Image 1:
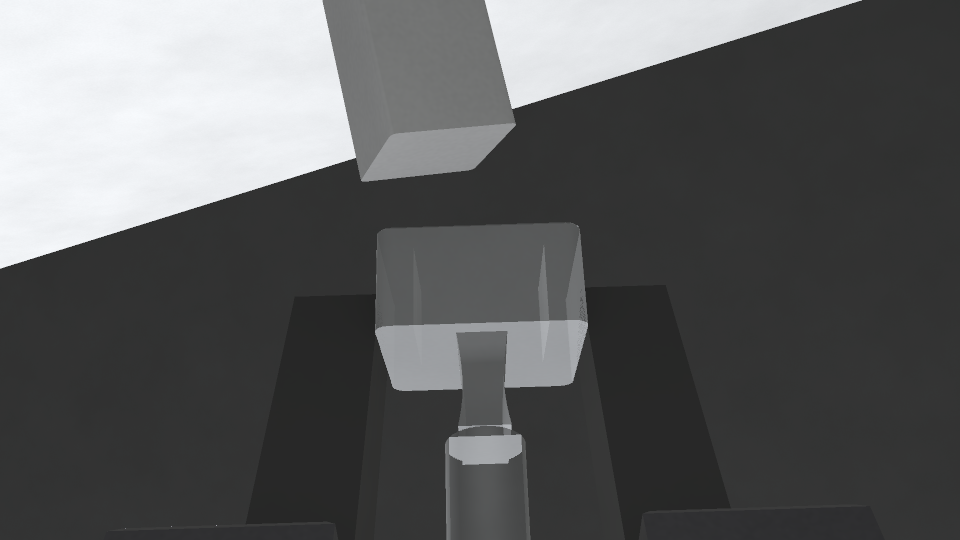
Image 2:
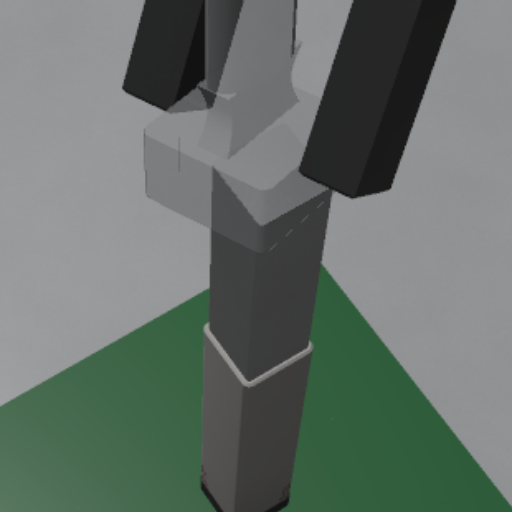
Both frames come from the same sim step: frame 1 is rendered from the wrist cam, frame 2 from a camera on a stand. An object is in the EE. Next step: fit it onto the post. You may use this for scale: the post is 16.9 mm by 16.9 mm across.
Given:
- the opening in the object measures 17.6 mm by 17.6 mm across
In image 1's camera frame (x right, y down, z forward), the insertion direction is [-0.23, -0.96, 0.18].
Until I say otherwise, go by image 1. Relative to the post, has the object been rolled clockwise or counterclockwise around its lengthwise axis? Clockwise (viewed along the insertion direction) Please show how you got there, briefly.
Across its leading end, its midline runs from x=386, y=270 to x=572, y=264
Matched to the post, that would run from x=388, y=257 to x=564, y=277
So it's rolled about 19° counterclockwise
Answer: Counterclockwise
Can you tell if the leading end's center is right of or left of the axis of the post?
Right
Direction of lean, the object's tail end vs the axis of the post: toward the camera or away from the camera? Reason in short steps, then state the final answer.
If it were straight, the object would be seen about 79° from end-on
It's seen about 65° from end-on
Its tail end leans 79 - 65 = 14° toward the camera, so its leading end points away from the camera
Answer: Toward
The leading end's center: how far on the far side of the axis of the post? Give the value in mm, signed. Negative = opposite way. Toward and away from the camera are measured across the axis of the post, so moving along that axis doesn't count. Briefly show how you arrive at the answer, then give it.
Image 1: leading end at x=479, y=267, post at x=435, y=153
Image 2: leading end at x=247, y=186, post at x=272, y=173
Let g be the gap along the axis, d the offset away from image 1's camera, and s the offset to the right in image 1
s ≈ 2.2 mm
In image 1 it looks 17.1 mm out along the axis: 0.95 g + 0.31 d = 17.1
In image 2 it looks -2.6 mm out along the axis: 0.55 g - 0.73 d - 0.41 s = -2.6
Solving: g = 13.8 mm, d = 12.8 mm
Answer: 12.8
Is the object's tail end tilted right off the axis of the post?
No
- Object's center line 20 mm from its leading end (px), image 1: x=483, y=403
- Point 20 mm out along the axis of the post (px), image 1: x=470, y=300
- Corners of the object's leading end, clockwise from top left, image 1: x=375, y=227, x=581, y=220, x=565, y=301, x=395, y=306
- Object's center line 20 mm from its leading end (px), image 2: x=249, y=92
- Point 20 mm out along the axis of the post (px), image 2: x=278, y=110
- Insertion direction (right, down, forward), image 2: [0.00, 0.41, 0.91]
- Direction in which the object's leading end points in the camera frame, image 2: [0.00, 0.68, 0.74]
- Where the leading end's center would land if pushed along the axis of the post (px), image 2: x=244, y=227
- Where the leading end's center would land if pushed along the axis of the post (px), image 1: x=457, y=177
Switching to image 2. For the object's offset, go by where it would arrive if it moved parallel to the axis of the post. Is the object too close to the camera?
Yes.
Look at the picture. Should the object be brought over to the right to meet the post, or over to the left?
right
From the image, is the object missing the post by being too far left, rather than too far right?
Yes
